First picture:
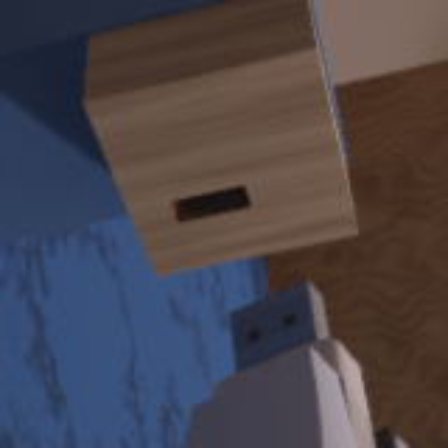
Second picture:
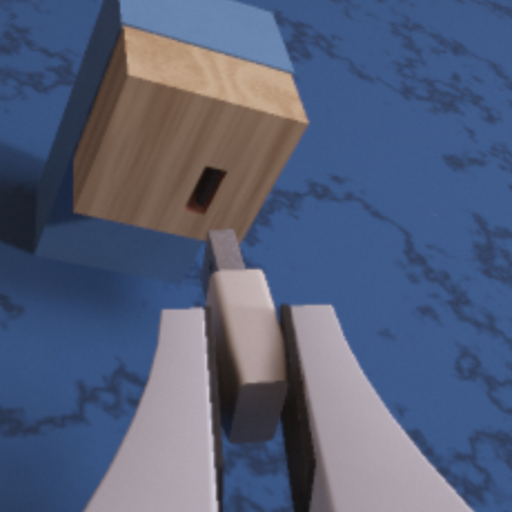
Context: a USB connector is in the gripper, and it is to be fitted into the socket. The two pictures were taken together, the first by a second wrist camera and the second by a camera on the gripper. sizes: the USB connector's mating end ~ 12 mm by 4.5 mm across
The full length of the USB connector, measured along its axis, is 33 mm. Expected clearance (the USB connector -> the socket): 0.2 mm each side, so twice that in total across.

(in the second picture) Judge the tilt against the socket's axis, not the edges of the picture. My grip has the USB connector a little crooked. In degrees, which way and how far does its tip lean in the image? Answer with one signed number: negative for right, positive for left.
3°
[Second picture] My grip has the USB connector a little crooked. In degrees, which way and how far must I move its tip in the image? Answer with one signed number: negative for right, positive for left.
-3°
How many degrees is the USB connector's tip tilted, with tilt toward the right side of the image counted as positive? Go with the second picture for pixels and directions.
-3°
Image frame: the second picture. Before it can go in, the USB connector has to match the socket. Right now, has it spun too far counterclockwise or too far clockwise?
counterclockwise
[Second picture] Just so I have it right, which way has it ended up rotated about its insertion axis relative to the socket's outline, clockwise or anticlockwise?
Anticlockwise
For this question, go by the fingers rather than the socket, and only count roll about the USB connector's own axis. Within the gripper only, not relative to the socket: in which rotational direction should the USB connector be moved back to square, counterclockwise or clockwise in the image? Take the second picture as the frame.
Counterclockwise
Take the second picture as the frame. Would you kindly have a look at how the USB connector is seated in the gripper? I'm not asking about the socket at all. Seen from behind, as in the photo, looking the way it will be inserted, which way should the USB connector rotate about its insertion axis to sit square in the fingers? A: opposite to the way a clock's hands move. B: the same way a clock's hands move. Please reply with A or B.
A
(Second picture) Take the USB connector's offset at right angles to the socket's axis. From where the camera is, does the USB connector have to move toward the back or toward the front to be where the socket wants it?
back
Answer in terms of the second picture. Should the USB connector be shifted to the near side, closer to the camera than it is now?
No
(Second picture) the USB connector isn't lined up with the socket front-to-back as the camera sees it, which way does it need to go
back, away from the camera
